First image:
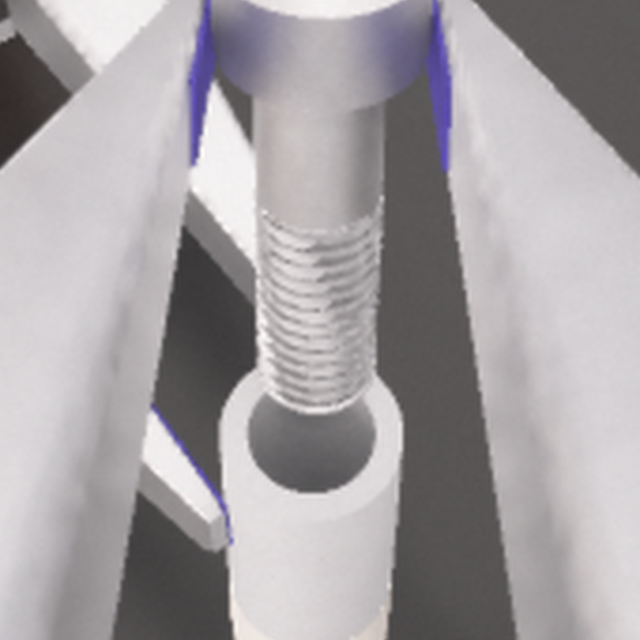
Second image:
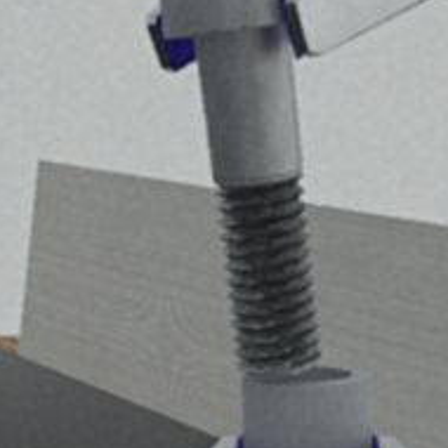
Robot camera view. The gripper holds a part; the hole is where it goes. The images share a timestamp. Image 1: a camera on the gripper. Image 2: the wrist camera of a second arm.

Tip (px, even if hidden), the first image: (316, 369)
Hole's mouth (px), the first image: (311, 432)
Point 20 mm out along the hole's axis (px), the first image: (312, 351)
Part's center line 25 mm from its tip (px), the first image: (318, 236)
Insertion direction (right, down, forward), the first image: [0.00, 0.71, 0.70]
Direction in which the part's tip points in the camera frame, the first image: [0.00, 0.82, 0.57]
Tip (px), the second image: (279, 364)
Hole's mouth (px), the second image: (307, 374)
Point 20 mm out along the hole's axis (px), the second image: (306, 265)
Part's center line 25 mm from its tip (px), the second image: (263, 224)
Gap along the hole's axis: 2.9 mm
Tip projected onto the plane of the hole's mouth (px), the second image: (280, 379)
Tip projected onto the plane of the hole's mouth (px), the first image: (316, 380)
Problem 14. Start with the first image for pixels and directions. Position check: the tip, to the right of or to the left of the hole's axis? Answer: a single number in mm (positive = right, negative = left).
0.6
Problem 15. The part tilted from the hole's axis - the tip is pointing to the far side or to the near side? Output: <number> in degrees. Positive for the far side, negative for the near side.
-9.4
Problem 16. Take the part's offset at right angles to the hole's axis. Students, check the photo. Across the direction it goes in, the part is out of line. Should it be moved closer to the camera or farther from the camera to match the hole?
Closer
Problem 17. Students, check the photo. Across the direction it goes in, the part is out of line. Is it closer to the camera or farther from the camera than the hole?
Farther
